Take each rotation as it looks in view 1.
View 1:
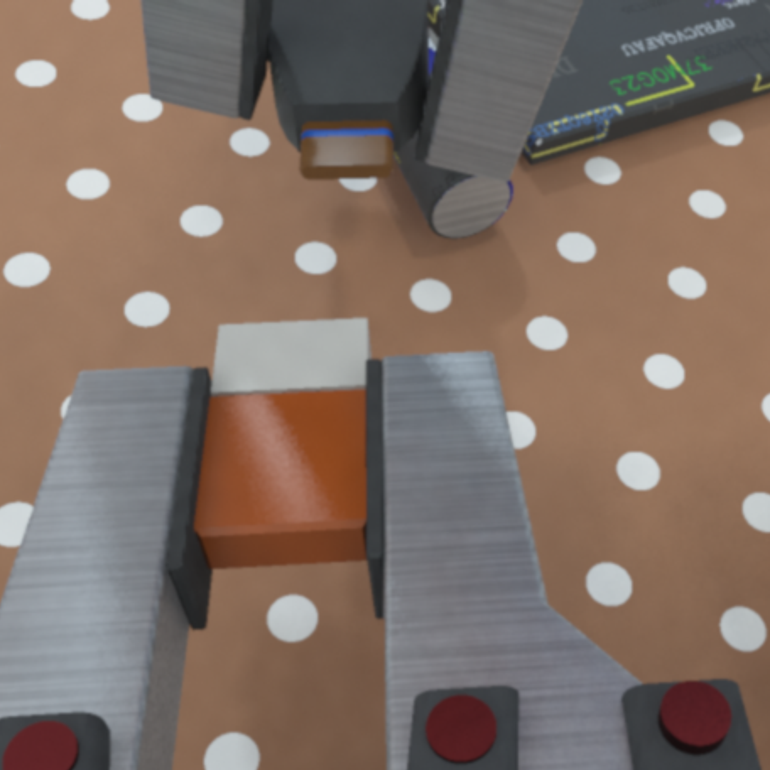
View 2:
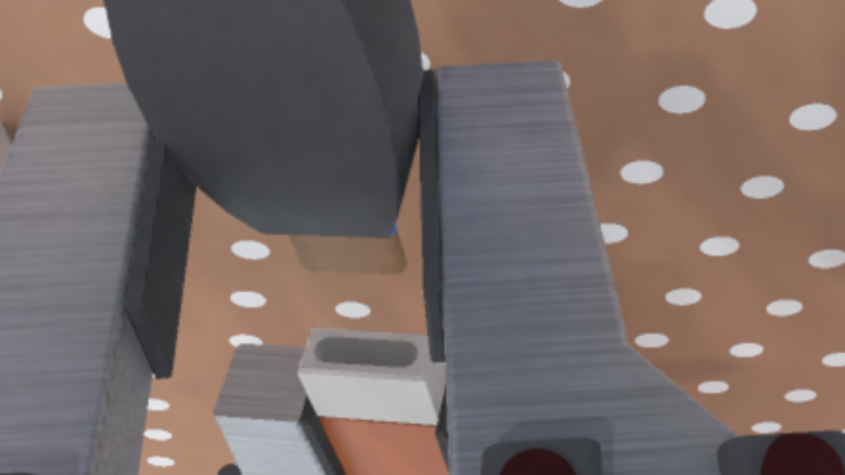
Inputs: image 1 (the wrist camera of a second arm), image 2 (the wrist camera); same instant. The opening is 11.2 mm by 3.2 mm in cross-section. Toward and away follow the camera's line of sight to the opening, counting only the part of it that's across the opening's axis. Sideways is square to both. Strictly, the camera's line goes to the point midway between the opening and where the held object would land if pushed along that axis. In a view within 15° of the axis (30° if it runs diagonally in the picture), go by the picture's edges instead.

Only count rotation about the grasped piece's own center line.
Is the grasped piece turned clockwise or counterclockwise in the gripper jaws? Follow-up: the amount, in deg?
12° counterclockwise

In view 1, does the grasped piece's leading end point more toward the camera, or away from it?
Toward

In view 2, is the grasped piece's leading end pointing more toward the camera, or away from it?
Away
